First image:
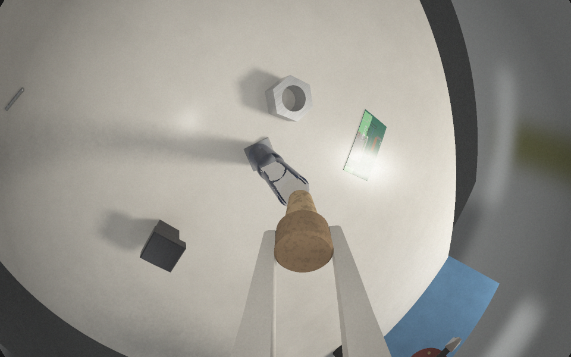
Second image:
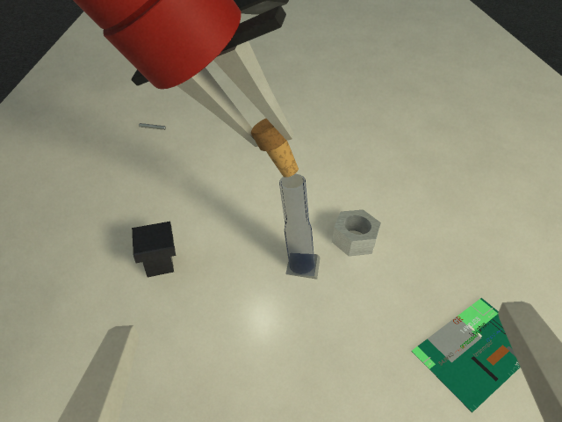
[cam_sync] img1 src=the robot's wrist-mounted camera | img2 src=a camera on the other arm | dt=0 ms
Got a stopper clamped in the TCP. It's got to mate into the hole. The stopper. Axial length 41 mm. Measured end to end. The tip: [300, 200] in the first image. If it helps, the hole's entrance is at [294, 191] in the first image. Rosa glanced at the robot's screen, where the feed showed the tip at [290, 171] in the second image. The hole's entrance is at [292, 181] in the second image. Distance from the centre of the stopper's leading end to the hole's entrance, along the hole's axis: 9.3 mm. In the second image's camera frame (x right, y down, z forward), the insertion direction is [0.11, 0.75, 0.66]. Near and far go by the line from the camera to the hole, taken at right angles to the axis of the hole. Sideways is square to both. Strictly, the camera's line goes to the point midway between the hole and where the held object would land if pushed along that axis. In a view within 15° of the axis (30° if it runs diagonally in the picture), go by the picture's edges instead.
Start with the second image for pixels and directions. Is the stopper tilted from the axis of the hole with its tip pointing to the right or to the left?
Right
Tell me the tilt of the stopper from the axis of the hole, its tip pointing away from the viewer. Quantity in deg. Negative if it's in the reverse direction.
-8
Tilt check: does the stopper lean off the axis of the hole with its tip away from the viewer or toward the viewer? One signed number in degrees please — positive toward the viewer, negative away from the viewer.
8
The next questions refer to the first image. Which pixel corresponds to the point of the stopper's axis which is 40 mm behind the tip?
[304, 254]
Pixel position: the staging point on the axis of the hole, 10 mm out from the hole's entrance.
[300, 199]
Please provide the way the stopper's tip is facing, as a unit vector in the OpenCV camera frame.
[0.02, -0.41, 0.91]
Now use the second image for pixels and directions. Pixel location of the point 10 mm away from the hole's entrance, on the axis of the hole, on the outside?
[290, 170]
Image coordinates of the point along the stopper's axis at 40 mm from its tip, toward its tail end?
[265, 124]
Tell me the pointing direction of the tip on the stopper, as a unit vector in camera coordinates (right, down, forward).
[0.44, 0.74, 0.51]
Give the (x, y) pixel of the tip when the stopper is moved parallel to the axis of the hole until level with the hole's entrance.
[291, 182]
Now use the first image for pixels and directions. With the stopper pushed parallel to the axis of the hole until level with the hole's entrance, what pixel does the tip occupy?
[294, 193]
